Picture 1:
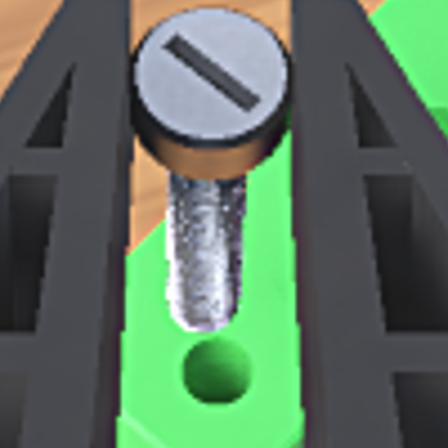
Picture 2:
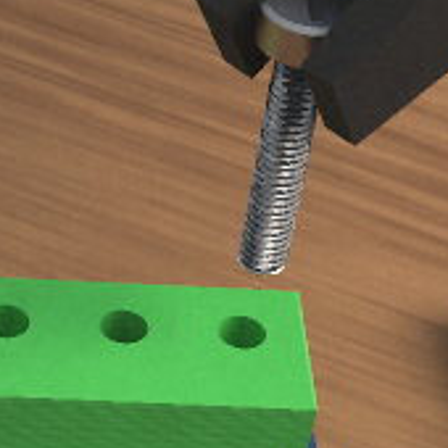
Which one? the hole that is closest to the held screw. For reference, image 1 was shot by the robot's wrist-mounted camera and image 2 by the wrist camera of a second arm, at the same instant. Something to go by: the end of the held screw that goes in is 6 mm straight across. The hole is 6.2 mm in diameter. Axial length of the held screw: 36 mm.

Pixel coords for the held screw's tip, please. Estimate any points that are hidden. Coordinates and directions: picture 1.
[203, 300]
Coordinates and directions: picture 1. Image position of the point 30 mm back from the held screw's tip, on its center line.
[209, 115]
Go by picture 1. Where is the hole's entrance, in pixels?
[217, 371]
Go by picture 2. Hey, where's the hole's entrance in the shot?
[241, 332]
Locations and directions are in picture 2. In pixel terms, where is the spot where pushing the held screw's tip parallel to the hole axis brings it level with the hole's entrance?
[245, 338]
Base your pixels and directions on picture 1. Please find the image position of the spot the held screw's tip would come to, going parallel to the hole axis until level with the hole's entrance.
[204, 364]
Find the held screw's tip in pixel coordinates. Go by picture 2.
[261, 261]
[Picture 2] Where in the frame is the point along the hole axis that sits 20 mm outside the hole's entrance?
[268, 205]
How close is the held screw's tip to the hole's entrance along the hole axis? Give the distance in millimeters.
12.5 mm
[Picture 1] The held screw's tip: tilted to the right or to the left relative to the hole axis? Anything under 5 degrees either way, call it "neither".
neither
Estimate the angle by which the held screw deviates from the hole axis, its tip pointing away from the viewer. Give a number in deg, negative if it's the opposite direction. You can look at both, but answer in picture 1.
0
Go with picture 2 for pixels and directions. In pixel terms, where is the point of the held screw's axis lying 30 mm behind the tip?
[303, 47]
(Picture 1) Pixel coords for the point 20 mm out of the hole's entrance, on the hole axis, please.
[217, 266]
